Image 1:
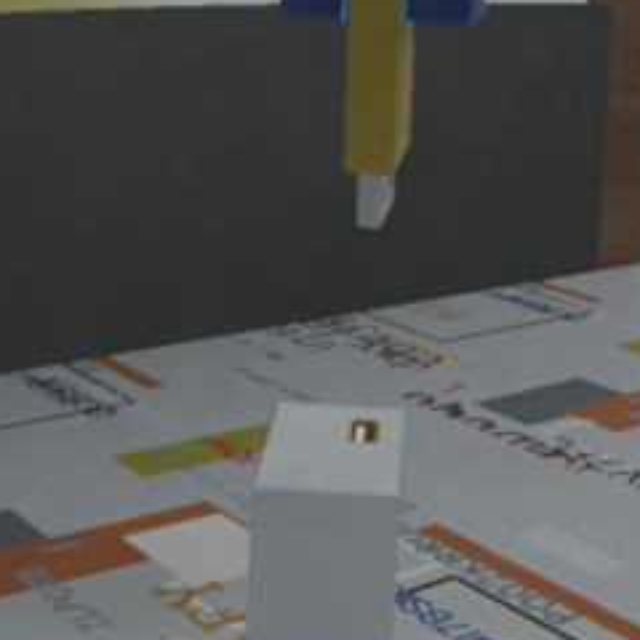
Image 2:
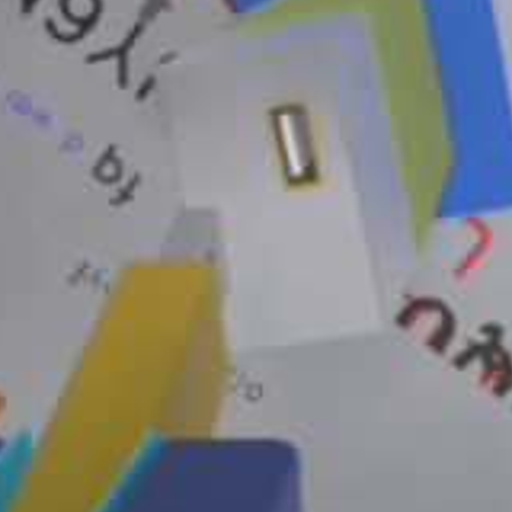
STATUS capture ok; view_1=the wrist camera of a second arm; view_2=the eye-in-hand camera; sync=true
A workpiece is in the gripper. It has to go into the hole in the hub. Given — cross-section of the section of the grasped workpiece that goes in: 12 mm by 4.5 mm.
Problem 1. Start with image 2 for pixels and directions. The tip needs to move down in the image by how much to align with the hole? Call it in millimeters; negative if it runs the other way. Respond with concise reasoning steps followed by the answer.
Tip at (204, 249), hole at (295, 145)
Gap along the axis ≈ 44.7 mm
Pushed straight in, it lands at (294, 144)
Its miss has a component of 1.2 px up in the image
Scale that way ≈ 6.28 px/mm
Offset = 1.2 / 6.28 = 0.2 mm
Answer: 0.2

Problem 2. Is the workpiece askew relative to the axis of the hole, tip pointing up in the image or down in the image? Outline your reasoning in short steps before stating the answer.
Tip at (204, 249)
30 mm back along its center line: (130, 447)
If it were straight, that would be at (100, 371)
The difference has a component of 82.5 px down in the image
At about 10.19 px/mm, that's 82.5 / 10.19 = 8.1 mm
Its tail end leans asin(8.1 / 30) = 16° that way, so its tip points up in the image
Answer: up

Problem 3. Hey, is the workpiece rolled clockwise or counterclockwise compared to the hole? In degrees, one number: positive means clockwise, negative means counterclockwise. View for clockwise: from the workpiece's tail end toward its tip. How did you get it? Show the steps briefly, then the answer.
Across its tip, its midline runs from (185, 249) to (224, 249)
Matched to the hole, that would run from (185, 252) to (223, 246)
So it's rolled about 10° clockwise
Answer: 10
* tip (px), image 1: (374, 213)
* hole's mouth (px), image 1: (364, 431)
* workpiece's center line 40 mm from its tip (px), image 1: (381, 19)
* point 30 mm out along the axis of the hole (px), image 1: (371, 287)
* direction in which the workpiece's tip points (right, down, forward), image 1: [0.04, 0.84, 0.54]
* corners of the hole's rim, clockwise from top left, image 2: (269, 109), (302, 103), (320, 181), (287, 187)
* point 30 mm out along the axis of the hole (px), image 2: (240, 209)
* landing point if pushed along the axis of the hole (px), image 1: (364, 430)
